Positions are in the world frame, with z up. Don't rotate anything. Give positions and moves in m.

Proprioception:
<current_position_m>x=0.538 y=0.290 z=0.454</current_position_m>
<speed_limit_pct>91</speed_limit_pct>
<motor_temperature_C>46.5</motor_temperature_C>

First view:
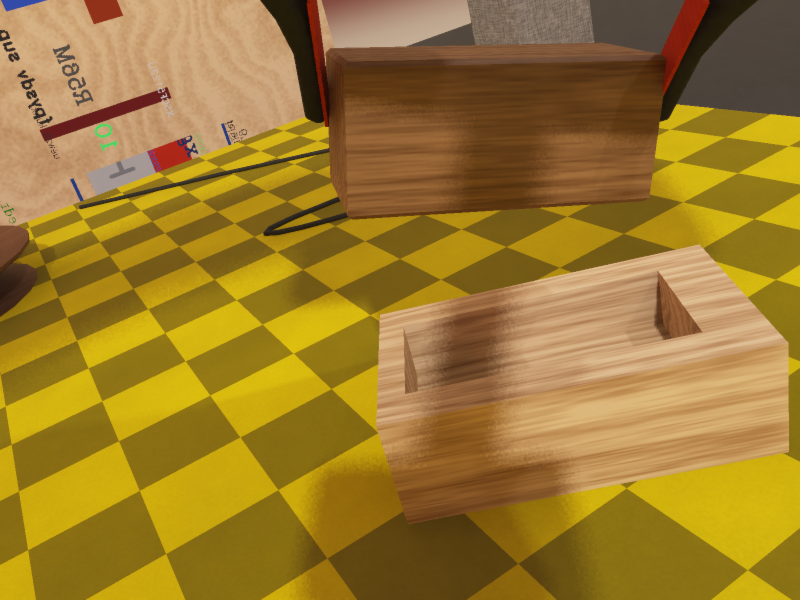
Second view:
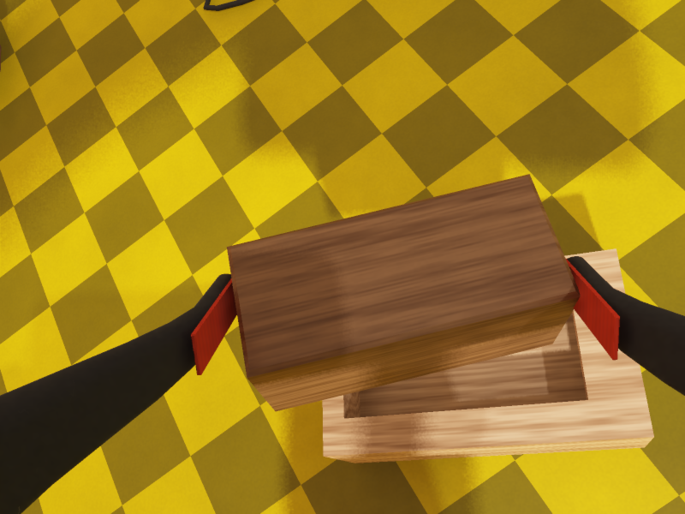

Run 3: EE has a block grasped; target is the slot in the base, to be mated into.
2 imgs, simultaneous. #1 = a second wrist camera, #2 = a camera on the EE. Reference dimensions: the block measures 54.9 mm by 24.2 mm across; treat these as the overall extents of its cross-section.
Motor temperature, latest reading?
46.5 C
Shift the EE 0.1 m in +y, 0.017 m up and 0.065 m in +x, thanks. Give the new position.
x=0.603 y=0.390 z=0.471
